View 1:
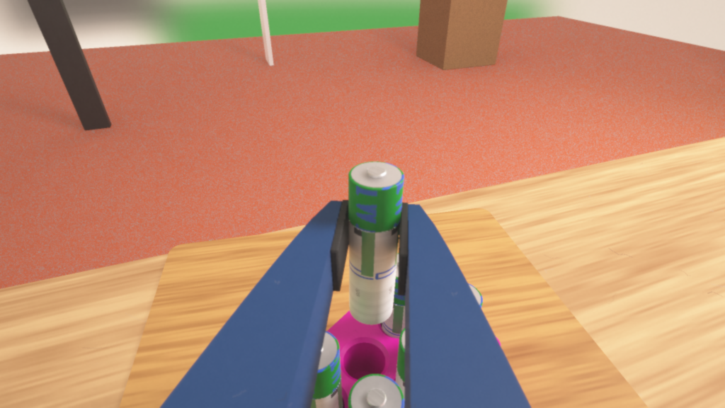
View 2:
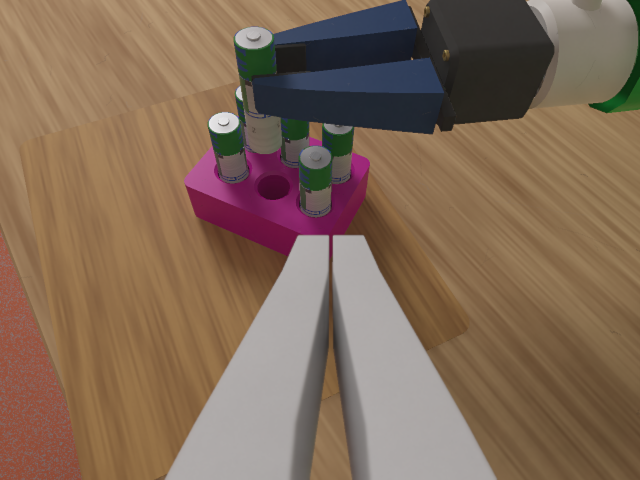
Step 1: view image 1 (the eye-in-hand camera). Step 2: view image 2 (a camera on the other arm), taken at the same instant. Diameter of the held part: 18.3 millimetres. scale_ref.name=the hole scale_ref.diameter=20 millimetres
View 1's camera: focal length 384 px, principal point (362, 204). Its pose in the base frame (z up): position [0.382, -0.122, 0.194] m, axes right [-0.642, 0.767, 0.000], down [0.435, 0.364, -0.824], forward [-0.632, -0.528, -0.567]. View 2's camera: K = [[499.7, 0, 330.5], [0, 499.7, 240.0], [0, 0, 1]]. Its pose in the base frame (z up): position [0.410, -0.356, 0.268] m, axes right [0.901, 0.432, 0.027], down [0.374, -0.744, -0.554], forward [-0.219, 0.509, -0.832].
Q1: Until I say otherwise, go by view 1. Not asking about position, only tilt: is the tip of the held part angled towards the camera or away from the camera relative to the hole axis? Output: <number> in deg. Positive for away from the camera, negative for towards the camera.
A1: +0.1
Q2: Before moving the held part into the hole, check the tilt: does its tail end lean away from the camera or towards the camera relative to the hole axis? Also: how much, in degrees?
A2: 0.1° towards
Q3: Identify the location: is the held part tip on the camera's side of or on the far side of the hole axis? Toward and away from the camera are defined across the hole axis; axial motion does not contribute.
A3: far side
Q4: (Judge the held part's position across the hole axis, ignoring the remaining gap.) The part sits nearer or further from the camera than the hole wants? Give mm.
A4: Further, 2 mm.
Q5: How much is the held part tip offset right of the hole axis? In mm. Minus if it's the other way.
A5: +3
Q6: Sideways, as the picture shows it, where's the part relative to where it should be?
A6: Too far right
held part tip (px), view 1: (370, 307)
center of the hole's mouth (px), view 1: (364, 358)
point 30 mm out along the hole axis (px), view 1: (364, 316)
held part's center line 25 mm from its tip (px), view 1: (372, 263)
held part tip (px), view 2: (265, 142)
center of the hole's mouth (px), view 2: (273, 185)
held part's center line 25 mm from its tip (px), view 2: (261, 107)
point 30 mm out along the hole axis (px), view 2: (269, 150)
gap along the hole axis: 34 mm
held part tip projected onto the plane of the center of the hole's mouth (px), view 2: (270, 182)
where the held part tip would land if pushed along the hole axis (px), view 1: (369, 355)
